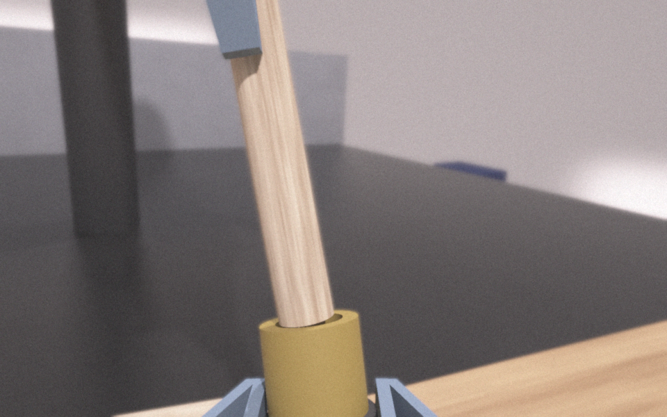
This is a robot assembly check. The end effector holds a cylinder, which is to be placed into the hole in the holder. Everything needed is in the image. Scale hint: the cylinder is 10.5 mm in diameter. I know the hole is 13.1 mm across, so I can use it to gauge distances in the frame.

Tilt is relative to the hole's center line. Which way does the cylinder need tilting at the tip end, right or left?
Left

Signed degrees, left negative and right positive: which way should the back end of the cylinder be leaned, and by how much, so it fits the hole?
+4°

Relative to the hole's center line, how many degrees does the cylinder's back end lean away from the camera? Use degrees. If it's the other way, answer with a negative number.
-5

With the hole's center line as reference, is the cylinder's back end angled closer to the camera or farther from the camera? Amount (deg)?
Closer, 5 degrees

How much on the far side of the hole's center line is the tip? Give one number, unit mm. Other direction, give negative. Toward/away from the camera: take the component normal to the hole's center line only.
-1.4
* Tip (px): [306, 317]
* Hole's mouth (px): [309, 320]
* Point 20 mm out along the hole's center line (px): [297, 216]
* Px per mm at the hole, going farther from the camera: 0.9
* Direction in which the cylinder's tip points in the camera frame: [0.17, 0.98, 0.05]
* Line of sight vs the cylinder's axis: 75 degrees
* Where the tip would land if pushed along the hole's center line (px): [307, 321]
